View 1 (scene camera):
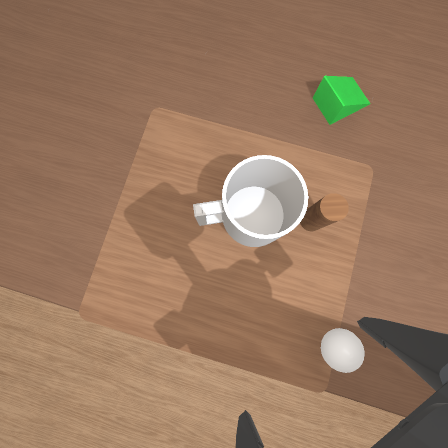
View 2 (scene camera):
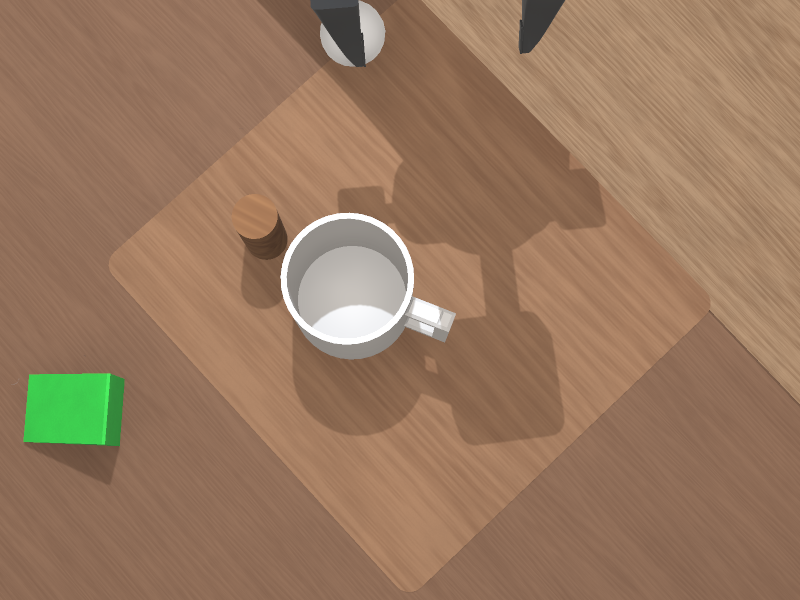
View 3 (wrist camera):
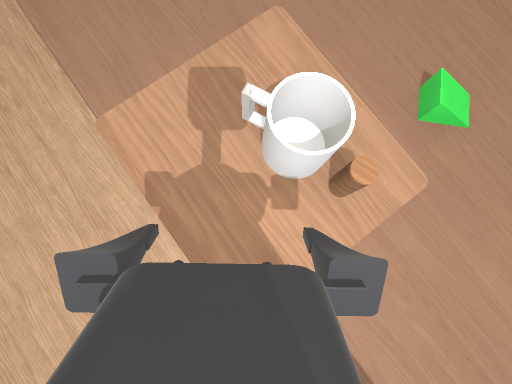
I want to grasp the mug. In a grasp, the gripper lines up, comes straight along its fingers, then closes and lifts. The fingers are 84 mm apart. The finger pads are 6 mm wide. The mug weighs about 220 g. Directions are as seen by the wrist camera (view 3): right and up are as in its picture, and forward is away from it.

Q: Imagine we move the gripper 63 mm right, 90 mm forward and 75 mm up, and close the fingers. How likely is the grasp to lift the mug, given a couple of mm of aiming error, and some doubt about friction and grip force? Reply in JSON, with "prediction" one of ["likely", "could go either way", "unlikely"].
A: {"prediction": "likely"}
